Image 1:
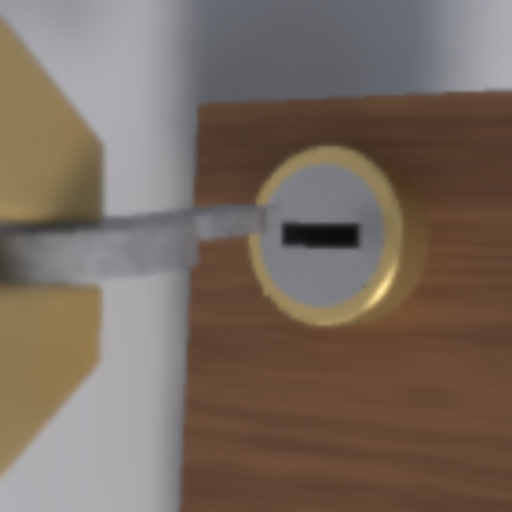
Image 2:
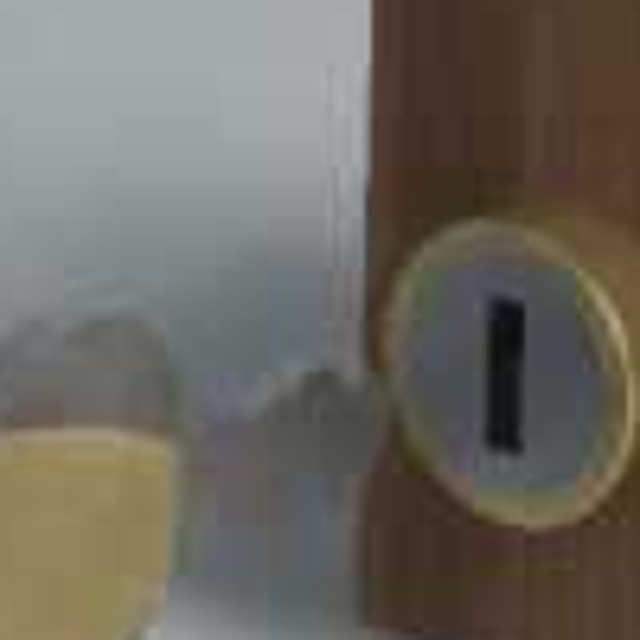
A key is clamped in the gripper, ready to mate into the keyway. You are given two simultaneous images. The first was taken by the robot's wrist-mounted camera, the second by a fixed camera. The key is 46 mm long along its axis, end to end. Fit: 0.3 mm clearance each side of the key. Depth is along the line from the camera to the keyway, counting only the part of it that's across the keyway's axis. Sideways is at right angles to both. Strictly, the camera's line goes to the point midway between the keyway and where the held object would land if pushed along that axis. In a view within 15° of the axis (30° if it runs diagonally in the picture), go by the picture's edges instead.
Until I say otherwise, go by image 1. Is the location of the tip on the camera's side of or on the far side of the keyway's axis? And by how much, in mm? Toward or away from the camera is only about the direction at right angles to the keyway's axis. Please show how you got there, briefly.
Image 1: tip at [263, 214], keyway at [320, 235]
Image 2: tip at [374, 412], keyway at [504, 375]
Let g be the gap along the axis, d the offset away from image 1's camera, and s the offset downward in image 1
s ≈ -1.4 mm
In image 1 it looks 5.6 mm out along the axis: 0.51 g + 0.86 d + 0.01 s = 5.6
In image 2 it looks -0.9 mm across the axis (down is positive): 0.82 d + 0.57 s = -0.9
Solving: g = 11.2 mm, d = -0.1 mm
Final answer: camera's side, 0.1 mm
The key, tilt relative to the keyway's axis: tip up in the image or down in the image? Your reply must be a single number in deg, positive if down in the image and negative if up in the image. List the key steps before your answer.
Tip at [263, 214]
30 mm back along its center line: [88, 239]
If it were straight, that would be at [50, 189]
The difference has a component of 45.3 px down in the image
At about 13.14 px/mm, that's 45.3 / 13.14 = 3.4 mm
Its tail end leans asin(3.4 / 30) = 7° that way, so its tip points up in the image
Final answer: -7
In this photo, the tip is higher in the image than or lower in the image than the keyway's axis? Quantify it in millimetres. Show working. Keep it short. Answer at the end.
Tip at [263, 214], keyway at [320, 235]
Gap along the axis ≈ 11.3 mm
Pushed straight in, it lands at [323, 221]
Its miss has a component of 13.6 px up in the image
Scale that way ≈ 9.71 px/mm
Offset = 13.6 / 9.71 = 1.4 mm
Final answer: higher, 1.4 mm
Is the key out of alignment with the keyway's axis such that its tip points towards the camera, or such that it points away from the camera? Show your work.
If it were straight, the key would be seen about 33° from end-on
It's seen about 26° from end-on
Its tail end leans 33 - 26 = 7° towards the camera, so its tip points away from the camera
Final answer: away
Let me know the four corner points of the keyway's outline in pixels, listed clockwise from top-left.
[282, 221], [361, 223], [360, 249], [281, 247]
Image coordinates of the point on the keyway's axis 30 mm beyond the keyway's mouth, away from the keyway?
[138, 217]
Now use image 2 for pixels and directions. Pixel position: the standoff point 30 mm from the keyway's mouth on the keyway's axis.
[197, 503]
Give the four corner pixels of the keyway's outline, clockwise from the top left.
[489, 294], [525, 304], [520, 457], [484, 446]
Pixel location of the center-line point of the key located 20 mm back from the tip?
[202, 465]
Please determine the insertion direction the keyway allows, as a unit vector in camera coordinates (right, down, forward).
[0.64, -0.06, 0.77]
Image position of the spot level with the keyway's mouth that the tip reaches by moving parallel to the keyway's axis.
[486, 366]
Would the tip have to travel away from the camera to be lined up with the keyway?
no
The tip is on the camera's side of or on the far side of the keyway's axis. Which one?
far side
